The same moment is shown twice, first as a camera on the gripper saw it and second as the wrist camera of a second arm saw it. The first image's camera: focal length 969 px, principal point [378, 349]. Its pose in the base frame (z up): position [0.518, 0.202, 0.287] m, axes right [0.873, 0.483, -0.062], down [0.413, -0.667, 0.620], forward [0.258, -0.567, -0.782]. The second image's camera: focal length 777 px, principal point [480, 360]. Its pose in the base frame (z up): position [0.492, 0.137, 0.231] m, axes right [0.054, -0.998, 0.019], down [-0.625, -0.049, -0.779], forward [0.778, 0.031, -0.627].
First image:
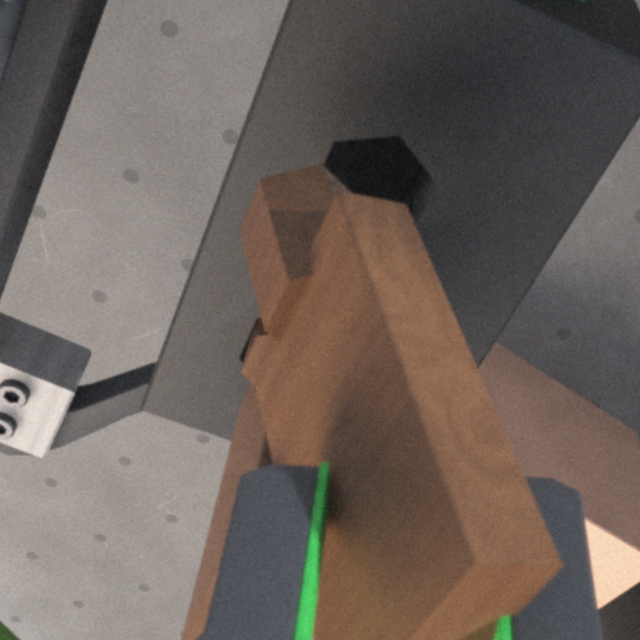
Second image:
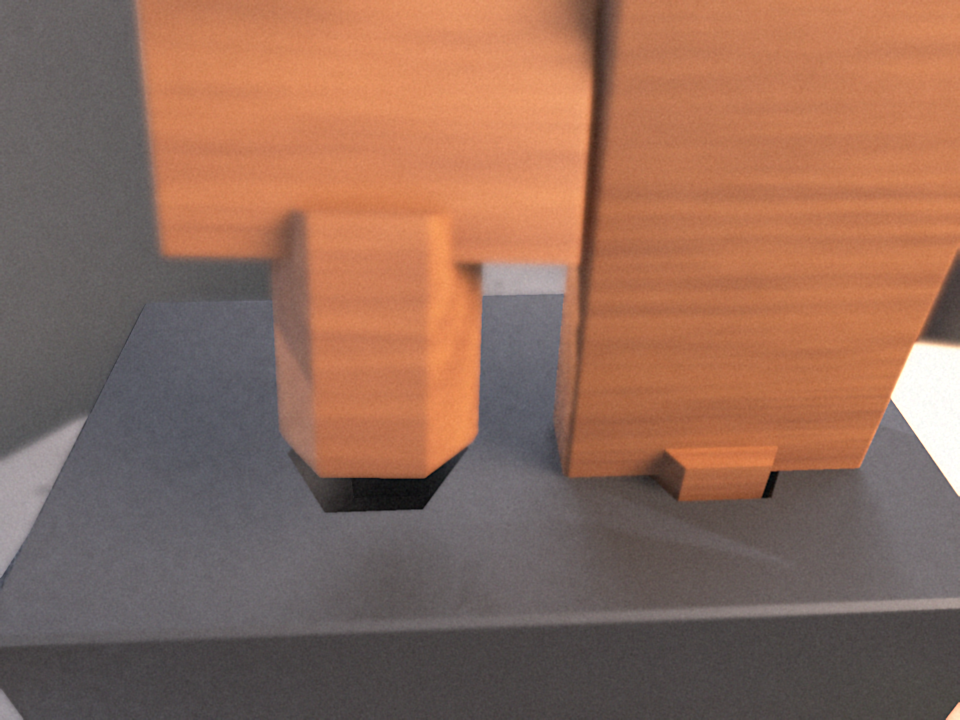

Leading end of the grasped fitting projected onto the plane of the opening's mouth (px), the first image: [307, 172]
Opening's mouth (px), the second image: [378, 450]
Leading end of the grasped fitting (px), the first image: [298, 210]
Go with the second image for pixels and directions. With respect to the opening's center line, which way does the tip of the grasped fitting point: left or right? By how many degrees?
Left, 5 deg
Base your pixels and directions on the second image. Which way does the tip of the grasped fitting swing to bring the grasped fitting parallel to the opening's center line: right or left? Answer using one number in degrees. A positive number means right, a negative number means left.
+5
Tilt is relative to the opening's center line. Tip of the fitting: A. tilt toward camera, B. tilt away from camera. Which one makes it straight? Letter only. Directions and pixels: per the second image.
B
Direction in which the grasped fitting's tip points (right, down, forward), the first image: [-0.25, -0.72, 0.64]
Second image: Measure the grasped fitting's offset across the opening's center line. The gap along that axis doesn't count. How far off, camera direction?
8 mm too close to the camera.
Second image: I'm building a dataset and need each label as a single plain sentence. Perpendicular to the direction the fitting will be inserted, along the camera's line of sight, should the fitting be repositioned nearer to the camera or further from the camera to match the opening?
It should be repositioned further from the camera.
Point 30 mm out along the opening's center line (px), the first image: [355, 338]
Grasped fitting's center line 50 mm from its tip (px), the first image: [424, 605]
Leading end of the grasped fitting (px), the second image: [379, 440]
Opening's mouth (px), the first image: [373, 189]
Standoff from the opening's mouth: 9 mm
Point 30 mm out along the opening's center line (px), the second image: [342, 111]
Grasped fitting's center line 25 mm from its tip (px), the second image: [375, 65]
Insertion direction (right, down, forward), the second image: [-0.01, 0.78, 0.63]
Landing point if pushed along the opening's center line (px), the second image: [388, 524]
